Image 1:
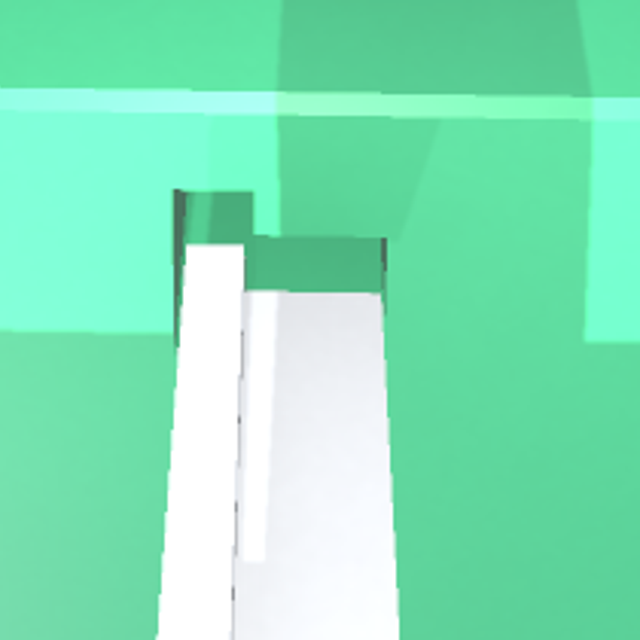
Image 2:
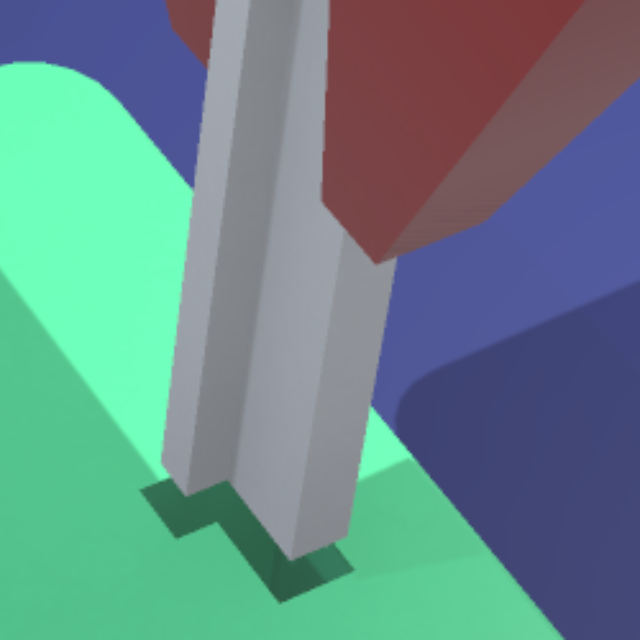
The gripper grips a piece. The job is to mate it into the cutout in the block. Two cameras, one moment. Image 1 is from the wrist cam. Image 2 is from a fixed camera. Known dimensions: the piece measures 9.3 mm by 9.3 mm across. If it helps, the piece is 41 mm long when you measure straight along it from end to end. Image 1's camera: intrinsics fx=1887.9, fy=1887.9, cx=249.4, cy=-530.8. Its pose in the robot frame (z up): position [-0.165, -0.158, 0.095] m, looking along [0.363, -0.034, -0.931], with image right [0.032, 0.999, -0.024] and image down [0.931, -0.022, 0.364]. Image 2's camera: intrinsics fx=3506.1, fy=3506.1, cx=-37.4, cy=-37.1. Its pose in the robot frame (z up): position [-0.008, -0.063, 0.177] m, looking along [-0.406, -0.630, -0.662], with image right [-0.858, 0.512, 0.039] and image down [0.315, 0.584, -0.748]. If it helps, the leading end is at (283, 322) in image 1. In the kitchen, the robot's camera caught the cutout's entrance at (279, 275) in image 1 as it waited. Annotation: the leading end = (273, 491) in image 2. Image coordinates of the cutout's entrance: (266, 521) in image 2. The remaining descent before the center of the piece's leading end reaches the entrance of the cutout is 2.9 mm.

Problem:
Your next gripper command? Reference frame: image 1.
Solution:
It's lined up and straight, so push it straight in.
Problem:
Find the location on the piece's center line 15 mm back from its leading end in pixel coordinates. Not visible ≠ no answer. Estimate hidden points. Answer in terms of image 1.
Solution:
(281, 609)
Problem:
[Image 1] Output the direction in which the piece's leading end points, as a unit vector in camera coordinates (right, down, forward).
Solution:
[0.02, -0.36, 0.93]
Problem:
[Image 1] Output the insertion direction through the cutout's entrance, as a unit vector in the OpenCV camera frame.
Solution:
[0.02, -0.36, 0.93]
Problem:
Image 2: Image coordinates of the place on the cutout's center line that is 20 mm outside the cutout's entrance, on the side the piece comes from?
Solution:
(302, 279)
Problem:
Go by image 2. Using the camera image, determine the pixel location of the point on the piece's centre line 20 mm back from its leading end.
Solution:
(311, 243)
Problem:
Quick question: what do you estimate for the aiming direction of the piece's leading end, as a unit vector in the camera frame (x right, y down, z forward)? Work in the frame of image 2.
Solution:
[-0.04, 0.75, 0.66]
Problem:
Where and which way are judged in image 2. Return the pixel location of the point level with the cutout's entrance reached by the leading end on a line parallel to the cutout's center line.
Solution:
(268, 524)
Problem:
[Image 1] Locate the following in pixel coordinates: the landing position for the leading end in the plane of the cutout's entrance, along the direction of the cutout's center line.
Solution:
(284, 276)
